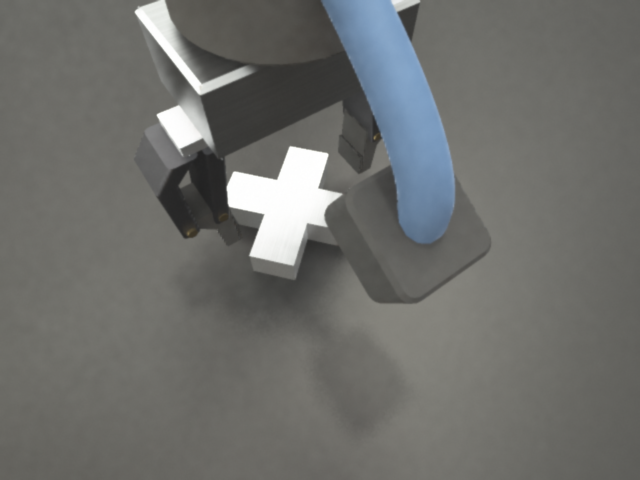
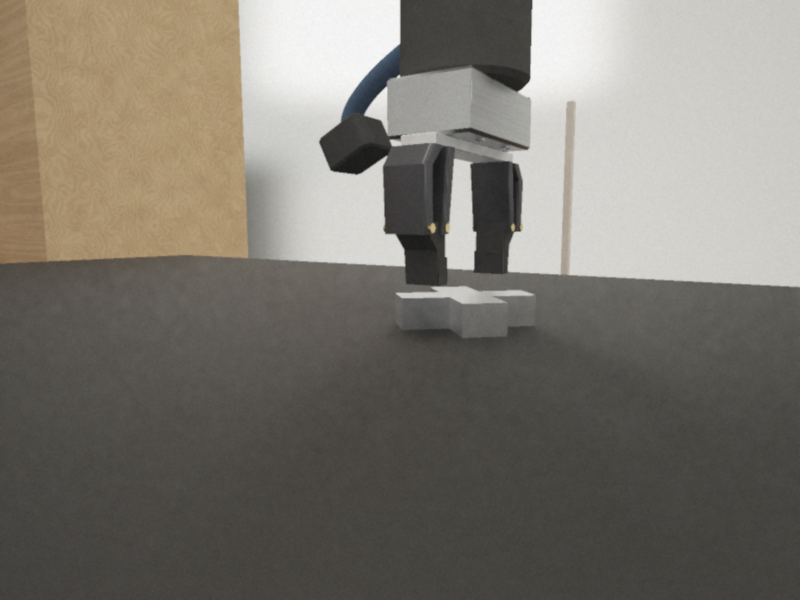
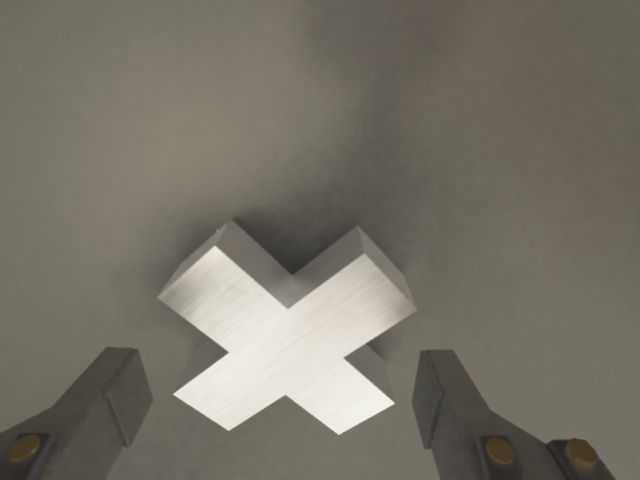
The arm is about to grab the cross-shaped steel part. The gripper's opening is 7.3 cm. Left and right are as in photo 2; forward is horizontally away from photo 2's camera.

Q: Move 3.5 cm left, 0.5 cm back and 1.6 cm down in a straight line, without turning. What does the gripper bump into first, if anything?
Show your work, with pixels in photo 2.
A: Path of the gripper's tip: (461, 278) to (400, 306)
Height above the table: 2.7 cm to 1.1 cm
After 2.2 cm, a finger hits the cross-shaped steel part at (442, 287).
Answer: The cross-shaped steel part
